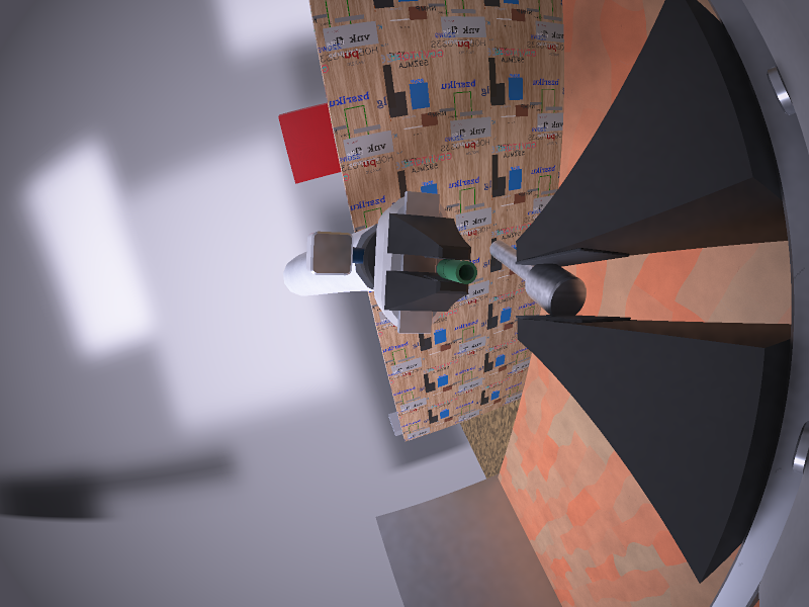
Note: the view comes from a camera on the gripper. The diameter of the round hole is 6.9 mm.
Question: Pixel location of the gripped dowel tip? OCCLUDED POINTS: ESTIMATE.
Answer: [497, 248]
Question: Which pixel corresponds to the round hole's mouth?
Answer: [466, 272]
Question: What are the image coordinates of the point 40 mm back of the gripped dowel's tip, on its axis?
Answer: [555, 289]
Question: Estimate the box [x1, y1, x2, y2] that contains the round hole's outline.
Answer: [458, 264, 474, 280]
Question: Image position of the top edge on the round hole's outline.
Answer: [467, 264]
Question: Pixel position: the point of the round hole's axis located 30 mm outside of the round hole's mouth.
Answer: [498, 279]
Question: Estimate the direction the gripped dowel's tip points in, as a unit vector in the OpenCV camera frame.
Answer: [-0.15, -0.41, 0.90]
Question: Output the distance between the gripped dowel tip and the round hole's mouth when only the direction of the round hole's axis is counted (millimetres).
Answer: 20.3 mm
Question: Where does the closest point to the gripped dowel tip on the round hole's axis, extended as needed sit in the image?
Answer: [486, 276]
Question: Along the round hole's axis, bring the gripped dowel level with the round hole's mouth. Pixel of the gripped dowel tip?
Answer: [475, 248]
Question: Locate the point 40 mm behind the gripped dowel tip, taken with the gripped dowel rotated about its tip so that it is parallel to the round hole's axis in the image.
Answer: [563, 250]
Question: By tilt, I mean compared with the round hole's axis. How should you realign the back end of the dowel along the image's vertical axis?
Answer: Tilt it up
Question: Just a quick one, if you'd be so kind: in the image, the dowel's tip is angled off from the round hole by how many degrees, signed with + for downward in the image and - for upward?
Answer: -15°
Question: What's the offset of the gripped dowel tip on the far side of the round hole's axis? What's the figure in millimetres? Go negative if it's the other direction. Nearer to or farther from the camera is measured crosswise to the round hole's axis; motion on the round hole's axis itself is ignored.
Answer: +3.1
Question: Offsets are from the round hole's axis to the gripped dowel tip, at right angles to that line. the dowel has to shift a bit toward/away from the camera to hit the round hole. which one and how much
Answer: toward, 3.1 mm
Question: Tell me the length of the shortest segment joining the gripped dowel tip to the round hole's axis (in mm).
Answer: 11.0 mm
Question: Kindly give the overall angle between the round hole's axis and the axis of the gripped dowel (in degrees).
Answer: 15°
